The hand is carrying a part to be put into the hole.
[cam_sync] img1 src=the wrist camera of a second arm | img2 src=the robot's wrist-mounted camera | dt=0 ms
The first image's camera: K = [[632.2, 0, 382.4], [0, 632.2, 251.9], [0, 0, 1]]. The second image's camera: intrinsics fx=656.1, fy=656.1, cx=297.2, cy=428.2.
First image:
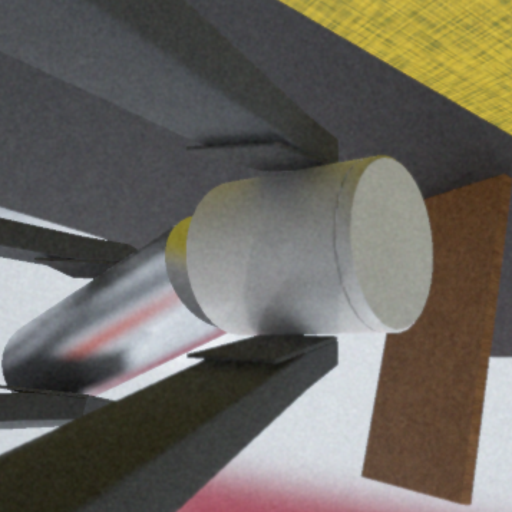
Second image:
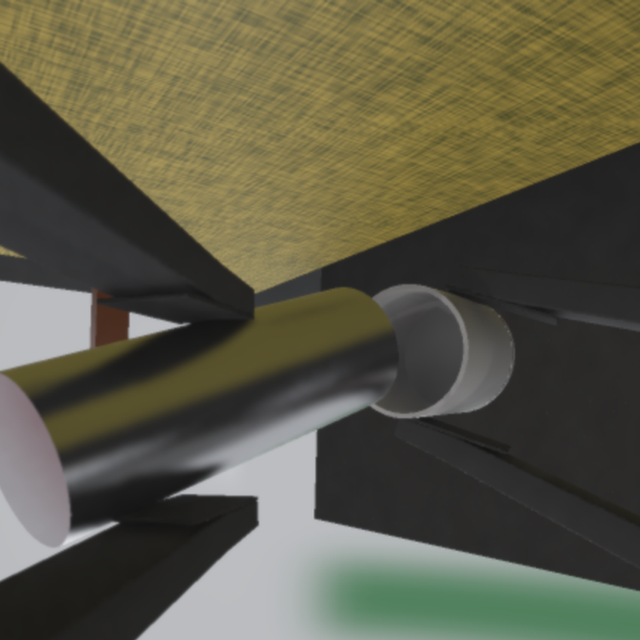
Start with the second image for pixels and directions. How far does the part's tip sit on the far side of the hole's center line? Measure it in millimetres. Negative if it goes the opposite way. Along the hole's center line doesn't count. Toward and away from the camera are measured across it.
+8.1
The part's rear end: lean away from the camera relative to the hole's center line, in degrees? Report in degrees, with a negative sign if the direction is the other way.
+9
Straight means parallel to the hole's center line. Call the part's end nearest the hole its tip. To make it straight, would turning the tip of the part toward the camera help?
No
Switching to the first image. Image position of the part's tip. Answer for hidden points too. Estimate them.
(218, 270)
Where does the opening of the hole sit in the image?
(244, 258)
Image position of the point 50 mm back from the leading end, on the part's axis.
(114, 329)
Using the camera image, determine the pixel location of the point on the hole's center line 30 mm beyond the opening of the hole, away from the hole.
(155, 267)
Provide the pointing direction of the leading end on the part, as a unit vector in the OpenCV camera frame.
[0.76, -0.37, -0.53]
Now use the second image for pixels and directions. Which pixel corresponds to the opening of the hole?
(403, 351)
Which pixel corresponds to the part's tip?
(348, 348)
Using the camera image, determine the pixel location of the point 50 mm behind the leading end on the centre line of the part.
(196, 401)
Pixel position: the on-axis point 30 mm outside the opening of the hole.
(347, 347)
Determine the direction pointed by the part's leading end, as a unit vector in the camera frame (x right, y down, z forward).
[0.69, -0.30, 0.66]
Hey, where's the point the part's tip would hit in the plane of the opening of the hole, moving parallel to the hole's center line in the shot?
(377, 351)
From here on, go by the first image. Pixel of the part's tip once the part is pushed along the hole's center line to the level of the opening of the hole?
(266, 266)
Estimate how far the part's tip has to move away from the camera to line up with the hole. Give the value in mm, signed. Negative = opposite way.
-7.7
